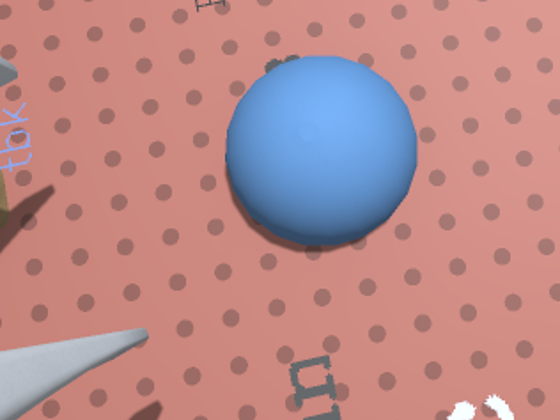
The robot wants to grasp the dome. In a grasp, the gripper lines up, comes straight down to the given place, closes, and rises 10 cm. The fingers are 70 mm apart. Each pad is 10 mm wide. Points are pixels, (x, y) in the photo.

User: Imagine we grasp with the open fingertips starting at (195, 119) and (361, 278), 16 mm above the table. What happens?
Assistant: It slips out of the fingers as they lift.
